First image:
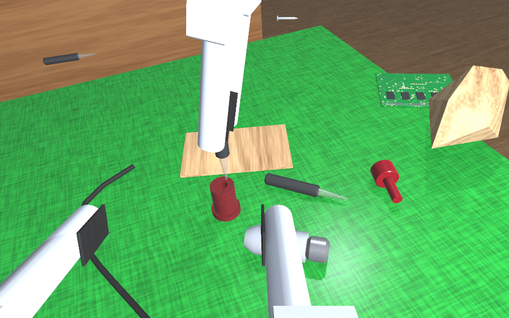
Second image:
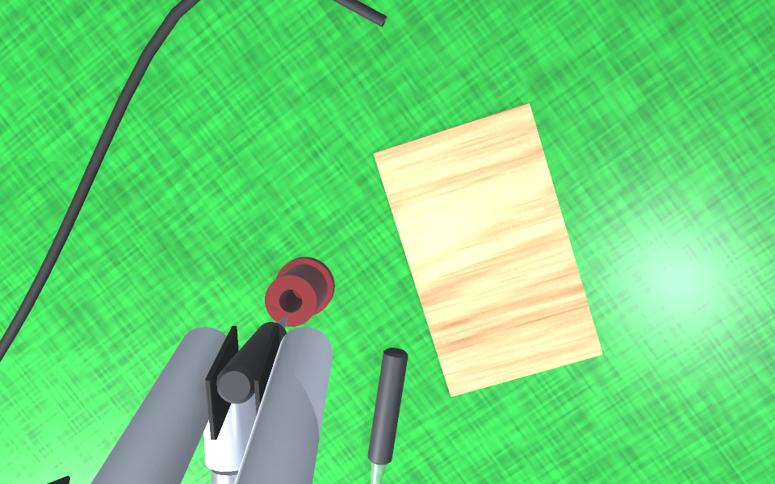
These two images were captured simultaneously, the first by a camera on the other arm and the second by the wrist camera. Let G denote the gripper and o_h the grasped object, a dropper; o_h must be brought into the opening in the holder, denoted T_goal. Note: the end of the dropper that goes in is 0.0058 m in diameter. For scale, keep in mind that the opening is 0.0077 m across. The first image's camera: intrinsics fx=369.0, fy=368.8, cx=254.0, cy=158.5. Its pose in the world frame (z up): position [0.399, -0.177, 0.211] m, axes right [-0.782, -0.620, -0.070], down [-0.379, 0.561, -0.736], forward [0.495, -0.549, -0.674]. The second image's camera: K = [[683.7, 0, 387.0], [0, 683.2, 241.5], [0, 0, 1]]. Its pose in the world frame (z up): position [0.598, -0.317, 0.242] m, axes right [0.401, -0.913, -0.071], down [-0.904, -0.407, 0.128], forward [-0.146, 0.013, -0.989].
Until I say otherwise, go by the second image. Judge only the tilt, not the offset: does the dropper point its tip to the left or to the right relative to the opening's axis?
left

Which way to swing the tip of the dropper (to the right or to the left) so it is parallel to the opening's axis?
right

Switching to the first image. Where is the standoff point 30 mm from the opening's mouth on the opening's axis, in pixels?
[215, 152]

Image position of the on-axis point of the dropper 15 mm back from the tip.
[223, 162]

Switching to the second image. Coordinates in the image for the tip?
[286, 318]

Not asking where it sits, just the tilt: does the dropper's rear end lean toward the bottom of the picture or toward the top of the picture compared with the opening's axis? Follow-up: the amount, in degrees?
0°

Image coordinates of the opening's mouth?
[290, 301]

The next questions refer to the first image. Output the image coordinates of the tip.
[226, 179]

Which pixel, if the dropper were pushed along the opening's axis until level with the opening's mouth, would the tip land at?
[227, 186]

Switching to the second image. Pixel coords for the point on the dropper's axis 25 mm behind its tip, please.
[269, 340]

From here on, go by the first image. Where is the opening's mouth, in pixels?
[221, 185]

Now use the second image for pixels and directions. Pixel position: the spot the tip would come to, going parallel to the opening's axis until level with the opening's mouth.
[290, 313]

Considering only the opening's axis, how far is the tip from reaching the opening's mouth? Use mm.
7 mm

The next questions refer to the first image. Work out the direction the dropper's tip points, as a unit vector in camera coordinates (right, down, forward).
[0.06, 0.76, 0.65]

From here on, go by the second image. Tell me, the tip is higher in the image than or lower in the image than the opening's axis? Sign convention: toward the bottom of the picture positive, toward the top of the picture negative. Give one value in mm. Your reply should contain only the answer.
4
